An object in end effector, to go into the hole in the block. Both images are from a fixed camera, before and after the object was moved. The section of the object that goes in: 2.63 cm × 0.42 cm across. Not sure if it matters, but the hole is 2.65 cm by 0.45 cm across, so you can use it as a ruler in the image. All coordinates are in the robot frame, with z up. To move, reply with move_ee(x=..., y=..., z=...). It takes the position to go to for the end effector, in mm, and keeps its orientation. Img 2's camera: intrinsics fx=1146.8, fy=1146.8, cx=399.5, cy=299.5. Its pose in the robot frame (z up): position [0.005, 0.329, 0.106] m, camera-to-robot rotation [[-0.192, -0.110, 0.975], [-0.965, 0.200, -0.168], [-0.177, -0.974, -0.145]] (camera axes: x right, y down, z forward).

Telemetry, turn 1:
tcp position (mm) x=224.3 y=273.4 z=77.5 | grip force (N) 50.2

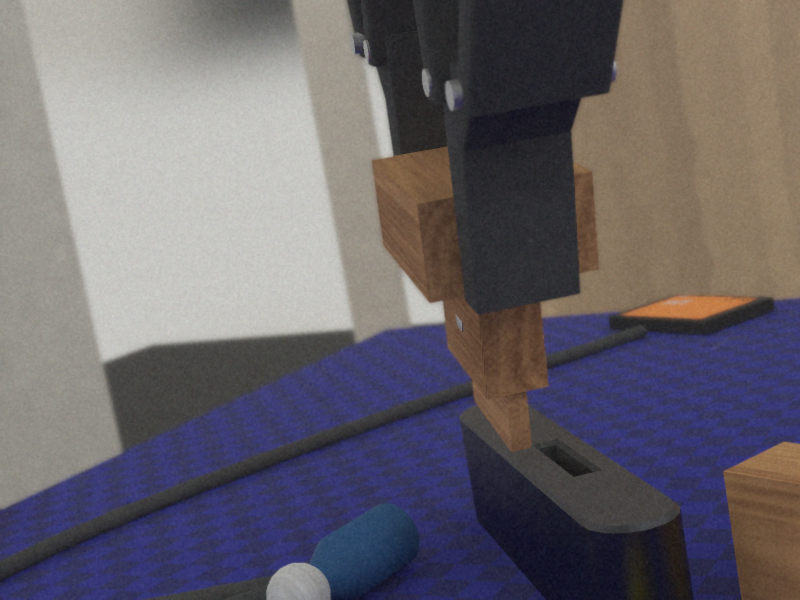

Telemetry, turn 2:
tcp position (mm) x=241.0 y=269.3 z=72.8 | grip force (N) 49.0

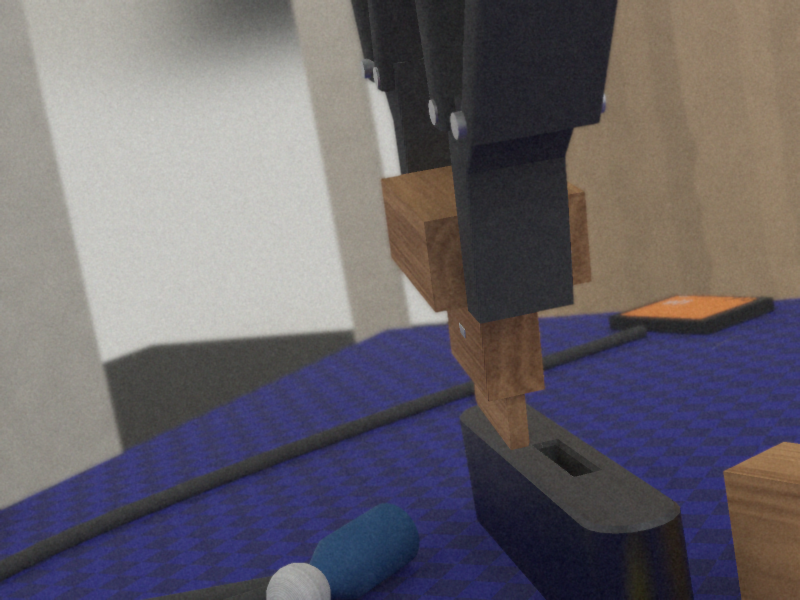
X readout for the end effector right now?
241.0
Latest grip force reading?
49.0 N
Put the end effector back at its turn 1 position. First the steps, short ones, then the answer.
Now at x=241.0 y=269.3 z=72.8
Move by x=-16.7 y=4.1 z=4.7
x: 241.0 - 16.7 = 224.3
y: 269.3 + 4.1 = 273.4
z: 72.8 + 4.7 = 77.5
Answer: move_ee(x=224.3, y=273.4, z=77.5)
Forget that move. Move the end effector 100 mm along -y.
move_ee(x=241.0, y=169.3, z=72.8)
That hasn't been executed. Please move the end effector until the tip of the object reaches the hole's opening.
move_ee(x=232.5, y=258.6, z=64.9)
